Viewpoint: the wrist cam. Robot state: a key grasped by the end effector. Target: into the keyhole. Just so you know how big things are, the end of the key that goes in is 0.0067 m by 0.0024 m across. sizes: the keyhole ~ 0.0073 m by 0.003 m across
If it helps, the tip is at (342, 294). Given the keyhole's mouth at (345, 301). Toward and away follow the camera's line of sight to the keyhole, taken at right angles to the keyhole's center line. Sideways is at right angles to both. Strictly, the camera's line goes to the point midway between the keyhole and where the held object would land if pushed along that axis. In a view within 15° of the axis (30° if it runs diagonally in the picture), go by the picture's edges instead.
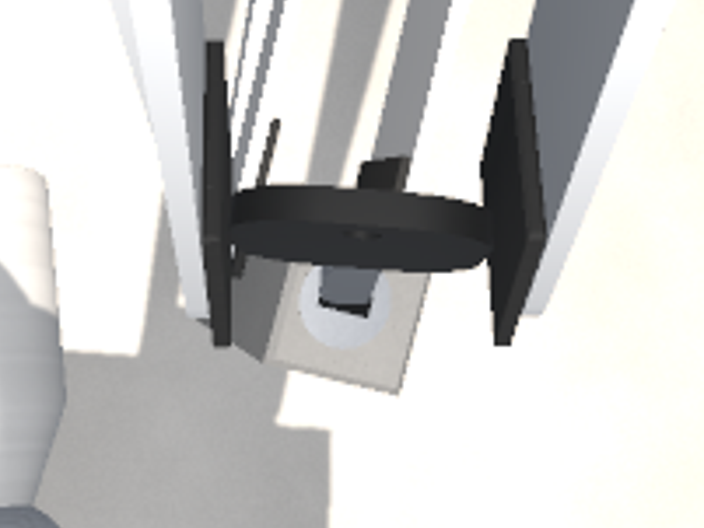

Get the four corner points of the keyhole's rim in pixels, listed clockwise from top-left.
(323, 283), (373, 296), (367, 318), (317, 305)
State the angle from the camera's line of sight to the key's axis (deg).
8 deg
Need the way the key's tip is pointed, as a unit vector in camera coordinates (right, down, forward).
[-0.01, 0.22, 0.97]
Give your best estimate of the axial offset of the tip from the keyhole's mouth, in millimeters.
1.4 mm
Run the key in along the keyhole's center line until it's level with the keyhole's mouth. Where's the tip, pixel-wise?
(339, 293)
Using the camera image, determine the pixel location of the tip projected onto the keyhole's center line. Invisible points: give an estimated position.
(348, 302)
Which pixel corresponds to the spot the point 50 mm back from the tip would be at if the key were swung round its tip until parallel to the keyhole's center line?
(486, 349)
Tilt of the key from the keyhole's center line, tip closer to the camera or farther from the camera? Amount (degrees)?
farther, 19 deg
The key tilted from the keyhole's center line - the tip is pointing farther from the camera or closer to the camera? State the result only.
farther
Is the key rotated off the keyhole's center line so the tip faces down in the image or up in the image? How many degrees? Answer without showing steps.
down, 8 deg
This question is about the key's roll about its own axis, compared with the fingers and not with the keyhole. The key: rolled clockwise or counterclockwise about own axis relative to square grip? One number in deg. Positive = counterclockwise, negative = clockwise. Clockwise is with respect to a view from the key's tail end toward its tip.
-5
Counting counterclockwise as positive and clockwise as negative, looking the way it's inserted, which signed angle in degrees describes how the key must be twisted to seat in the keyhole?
-9°
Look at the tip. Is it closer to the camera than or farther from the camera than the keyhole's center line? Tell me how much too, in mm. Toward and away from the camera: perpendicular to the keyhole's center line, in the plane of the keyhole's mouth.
closer, 1.2 mm
